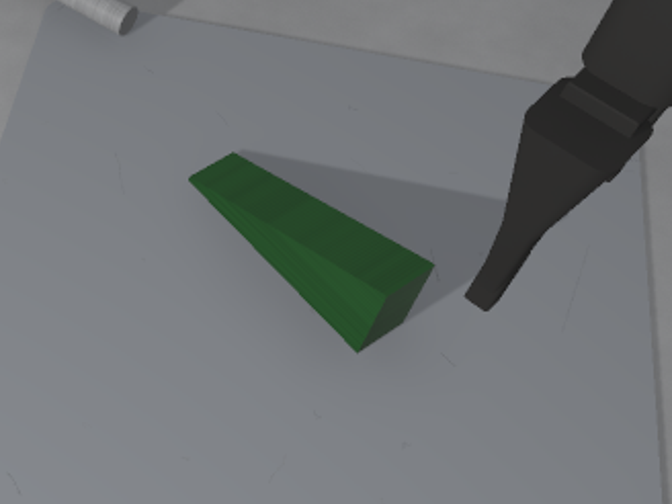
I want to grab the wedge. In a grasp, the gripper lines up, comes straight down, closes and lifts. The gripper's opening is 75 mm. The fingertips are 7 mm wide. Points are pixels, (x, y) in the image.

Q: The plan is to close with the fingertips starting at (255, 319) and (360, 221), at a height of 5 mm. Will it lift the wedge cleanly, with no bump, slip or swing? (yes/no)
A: yes
